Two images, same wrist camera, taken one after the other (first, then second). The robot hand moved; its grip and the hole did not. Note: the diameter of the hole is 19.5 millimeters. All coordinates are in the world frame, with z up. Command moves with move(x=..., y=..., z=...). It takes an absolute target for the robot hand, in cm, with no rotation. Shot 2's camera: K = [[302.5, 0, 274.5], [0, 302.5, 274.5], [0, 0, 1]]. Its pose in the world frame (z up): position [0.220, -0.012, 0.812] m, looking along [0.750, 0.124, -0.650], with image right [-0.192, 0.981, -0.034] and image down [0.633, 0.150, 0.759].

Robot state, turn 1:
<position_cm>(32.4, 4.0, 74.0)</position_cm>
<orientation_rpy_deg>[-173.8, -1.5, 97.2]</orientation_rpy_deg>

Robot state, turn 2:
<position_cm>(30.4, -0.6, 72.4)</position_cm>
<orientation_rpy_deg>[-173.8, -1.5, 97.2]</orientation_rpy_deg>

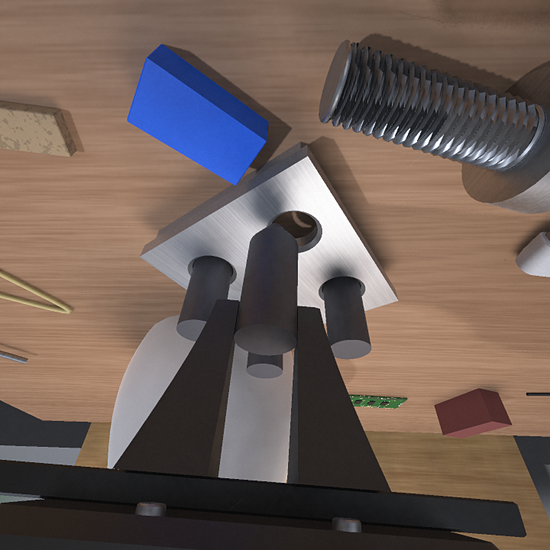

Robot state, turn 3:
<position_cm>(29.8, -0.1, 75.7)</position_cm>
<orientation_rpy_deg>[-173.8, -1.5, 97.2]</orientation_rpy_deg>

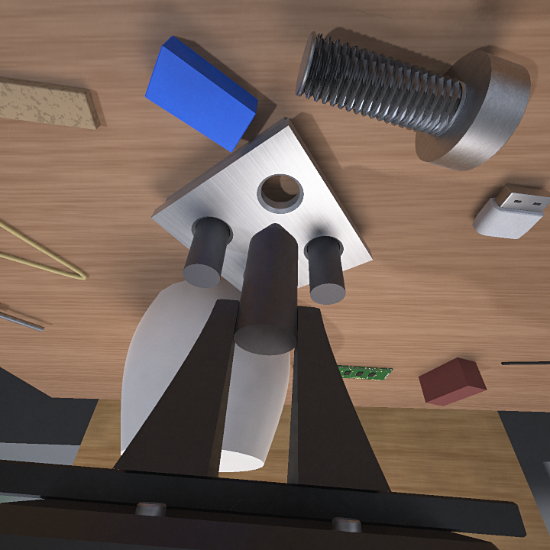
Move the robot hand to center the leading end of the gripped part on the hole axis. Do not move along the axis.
move(x=30.6, y=0.2, z=75.7)
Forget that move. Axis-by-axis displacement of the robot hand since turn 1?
(-2.6, -4.1, 1.7)
